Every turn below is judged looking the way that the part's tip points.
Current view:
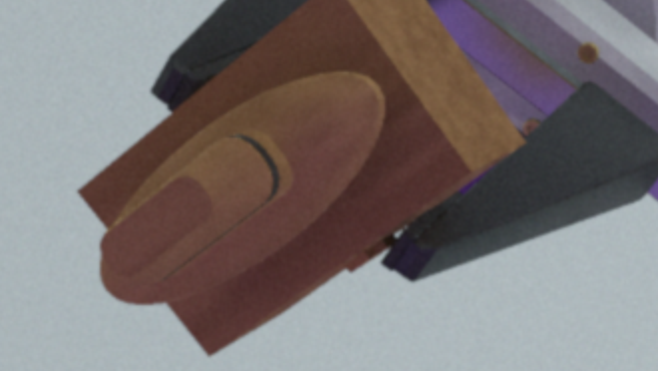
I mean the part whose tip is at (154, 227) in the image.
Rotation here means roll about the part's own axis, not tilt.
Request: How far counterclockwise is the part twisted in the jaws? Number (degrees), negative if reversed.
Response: 17

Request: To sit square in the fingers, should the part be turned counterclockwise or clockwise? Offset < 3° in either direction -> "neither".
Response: clockwise
